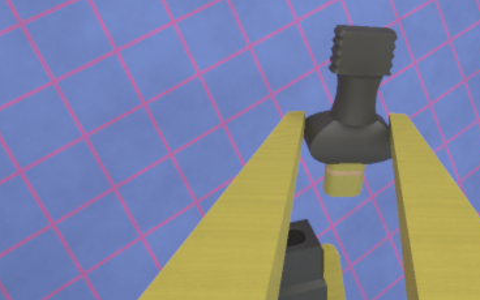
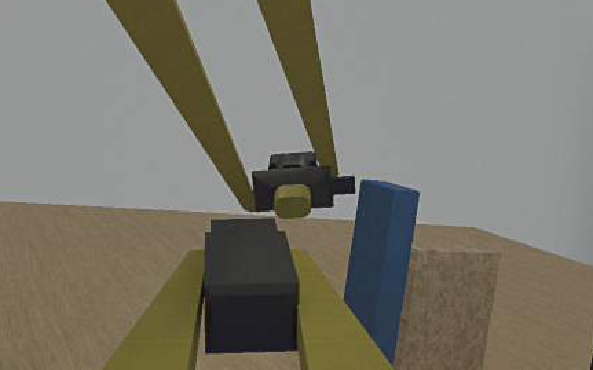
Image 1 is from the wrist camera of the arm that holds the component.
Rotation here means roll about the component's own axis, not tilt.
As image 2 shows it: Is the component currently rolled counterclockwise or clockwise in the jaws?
clockwise
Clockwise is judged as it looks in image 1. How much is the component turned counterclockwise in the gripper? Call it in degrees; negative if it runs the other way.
16
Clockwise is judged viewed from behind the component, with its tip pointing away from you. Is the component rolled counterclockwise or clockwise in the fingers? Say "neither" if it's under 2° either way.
counterclockwise
